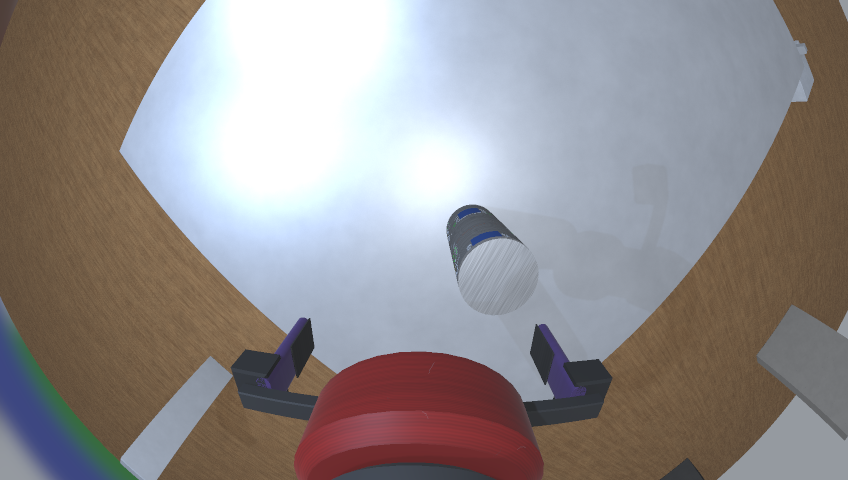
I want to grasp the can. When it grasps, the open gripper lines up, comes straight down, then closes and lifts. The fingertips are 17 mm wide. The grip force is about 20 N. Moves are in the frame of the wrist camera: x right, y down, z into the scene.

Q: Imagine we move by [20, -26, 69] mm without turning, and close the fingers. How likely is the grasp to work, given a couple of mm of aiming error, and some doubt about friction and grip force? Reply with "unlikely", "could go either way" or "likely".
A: could go either way

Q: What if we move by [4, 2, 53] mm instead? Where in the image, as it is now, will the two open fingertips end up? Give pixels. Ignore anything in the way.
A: [345, 313] and [511, 317]

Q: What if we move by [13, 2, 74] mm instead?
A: [365, 306] and [516, 309]
